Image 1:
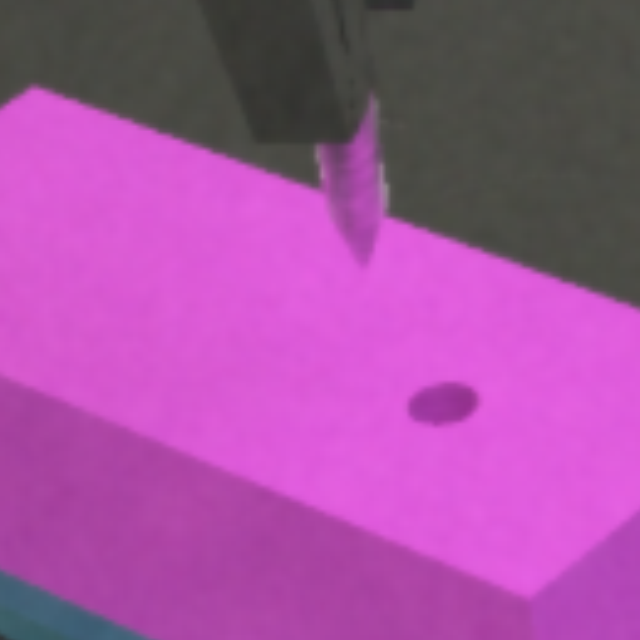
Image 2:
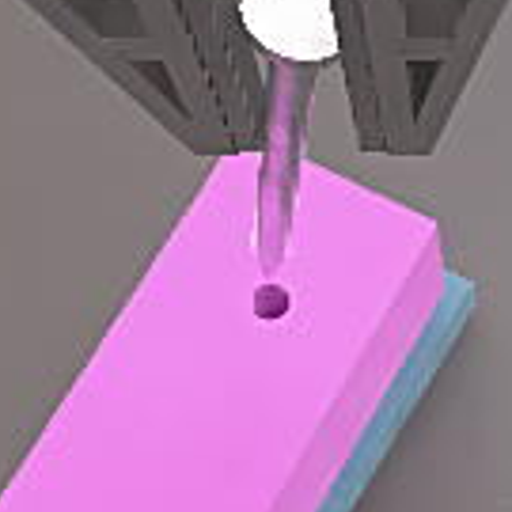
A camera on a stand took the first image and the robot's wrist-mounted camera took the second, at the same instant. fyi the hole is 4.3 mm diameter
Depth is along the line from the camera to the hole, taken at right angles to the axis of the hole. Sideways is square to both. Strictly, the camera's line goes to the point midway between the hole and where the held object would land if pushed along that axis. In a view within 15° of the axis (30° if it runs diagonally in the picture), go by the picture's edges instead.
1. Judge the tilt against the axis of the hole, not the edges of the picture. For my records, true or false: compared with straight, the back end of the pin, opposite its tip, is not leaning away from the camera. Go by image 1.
True
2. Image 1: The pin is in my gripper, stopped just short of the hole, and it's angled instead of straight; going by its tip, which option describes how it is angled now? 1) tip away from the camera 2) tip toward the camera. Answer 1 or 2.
1
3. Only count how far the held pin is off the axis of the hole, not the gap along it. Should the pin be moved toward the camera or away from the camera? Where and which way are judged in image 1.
away from the camera
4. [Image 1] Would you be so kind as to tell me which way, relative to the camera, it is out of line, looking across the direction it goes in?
Toward the camera
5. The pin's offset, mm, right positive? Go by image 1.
-3.2 mm
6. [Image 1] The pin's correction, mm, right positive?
3.2 mm
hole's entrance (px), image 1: (443, 403)
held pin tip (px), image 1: (364, 266)
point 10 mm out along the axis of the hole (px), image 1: (420, 255)
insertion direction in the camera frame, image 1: [0.13, 0.87, 0.47]
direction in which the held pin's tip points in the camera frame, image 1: [0.07, 0.71, 0.70]
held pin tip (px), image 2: (267, 277)
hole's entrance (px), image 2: (270, 301)
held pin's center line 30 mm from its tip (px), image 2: (295, 40)
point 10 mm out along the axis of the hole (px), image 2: (249, 255)
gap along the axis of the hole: 10.6 mm
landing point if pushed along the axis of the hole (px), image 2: (288, 325)
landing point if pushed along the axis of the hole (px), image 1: (389, 423)
